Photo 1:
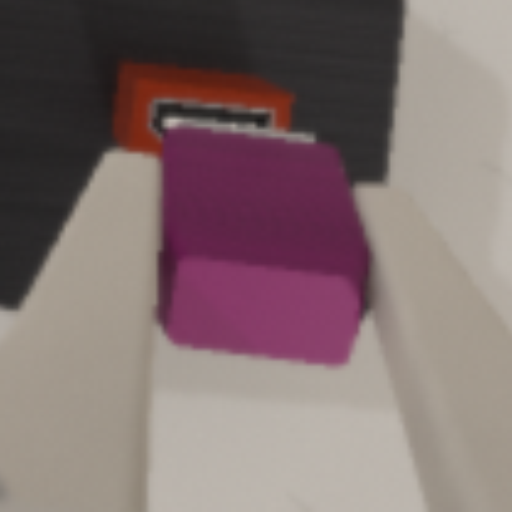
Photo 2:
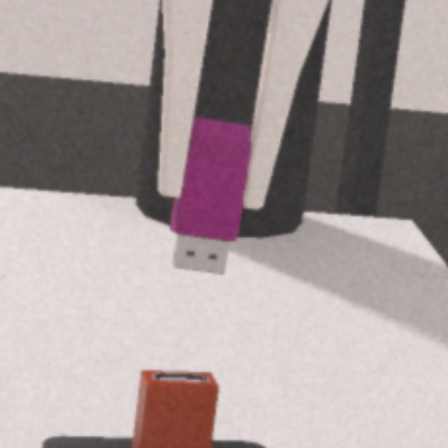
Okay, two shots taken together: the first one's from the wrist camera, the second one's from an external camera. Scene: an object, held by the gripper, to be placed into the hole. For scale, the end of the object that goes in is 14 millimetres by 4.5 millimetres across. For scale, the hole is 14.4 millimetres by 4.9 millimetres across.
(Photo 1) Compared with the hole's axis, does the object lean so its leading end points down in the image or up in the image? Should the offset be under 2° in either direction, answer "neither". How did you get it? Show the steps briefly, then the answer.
Leading end at (243, 146)
30 mm back along its center line: (257, 260)
If it were straight, that would be at (298, 192)
The difference has a component of 69.1 px down in the image
At about 12.2 px/mm, that's 69.1 / 12.2 = 5.7 mm
Its back end leans asin(5.7 / 30) = 11° that way, so its leading end points up in the image
=> Up

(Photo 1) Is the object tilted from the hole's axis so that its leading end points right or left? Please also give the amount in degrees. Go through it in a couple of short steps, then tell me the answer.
Leading end at (243, 146)
30 mm back along its center line: (257, 260)
If it were straight, that would be at (298, 192)
The difference has a component of 39.1 px left
At about 11.93 px/mm, that's 39.1 / 11.93 = 3.3 mm
Its back end leans asin(3.3 / 30) = 6° that way, so its leading end points right
=> 6° right

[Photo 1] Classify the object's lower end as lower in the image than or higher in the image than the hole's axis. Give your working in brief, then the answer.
Leading end at (243, 146), hole at (210, 127)
Gap along the axis ≈ 30.4 mm
Pushed straight in, it lands at (206, 115)
Its miss has a component of 12.3 px up in the image
Scale that way ≈ 8.14 px/mm
Offset = 12.3 / 8.14 = 1.5 mm
=> Higher

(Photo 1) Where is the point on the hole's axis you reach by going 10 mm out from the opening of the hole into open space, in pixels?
(221, 137)

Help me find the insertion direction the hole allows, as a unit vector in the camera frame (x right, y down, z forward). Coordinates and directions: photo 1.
[-0.12, 0.04, 0.99]

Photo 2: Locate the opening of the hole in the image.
(180, 377)

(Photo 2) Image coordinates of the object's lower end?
(197, 270)

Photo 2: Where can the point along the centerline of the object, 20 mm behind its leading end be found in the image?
(209, 195)

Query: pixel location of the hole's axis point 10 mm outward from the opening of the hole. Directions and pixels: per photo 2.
(184, 341)

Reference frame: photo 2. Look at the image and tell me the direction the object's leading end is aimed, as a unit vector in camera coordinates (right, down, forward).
[-0.16, 0.99, -0.04]

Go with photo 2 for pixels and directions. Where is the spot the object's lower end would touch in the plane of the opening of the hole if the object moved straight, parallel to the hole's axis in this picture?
(183, 379)

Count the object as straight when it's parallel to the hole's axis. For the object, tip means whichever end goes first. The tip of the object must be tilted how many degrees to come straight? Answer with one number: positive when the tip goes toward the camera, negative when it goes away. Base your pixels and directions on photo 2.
-12°

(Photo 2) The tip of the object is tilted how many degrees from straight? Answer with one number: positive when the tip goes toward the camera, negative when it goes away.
+12°
